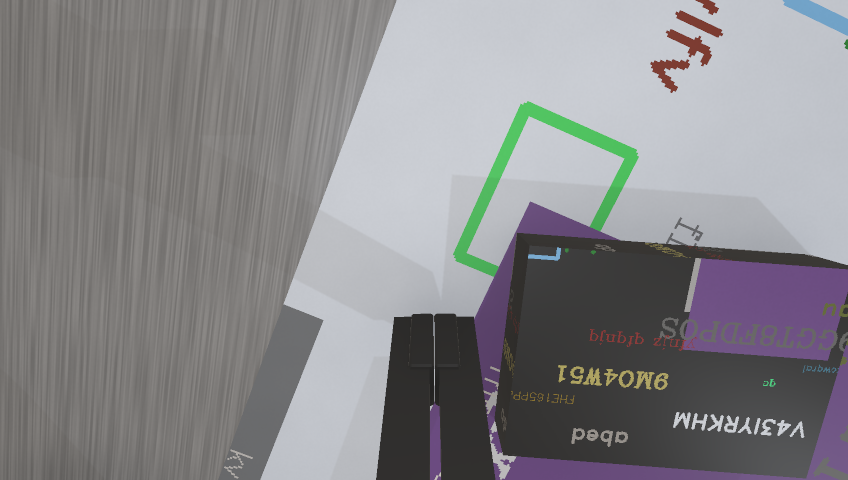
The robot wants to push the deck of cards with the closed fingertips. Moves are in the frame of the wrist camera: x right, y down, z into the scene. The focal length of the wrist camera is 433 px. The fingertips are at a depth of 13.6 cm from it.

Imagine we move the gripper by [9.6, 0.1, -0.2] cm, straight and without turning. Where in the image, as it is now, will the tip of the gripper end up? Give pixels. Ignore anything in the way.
[743, 336]

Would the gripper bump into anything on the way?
Yes.

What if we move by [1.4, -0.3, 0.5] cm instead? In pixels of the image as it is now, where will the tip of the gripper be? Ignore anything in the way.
[477, 319]
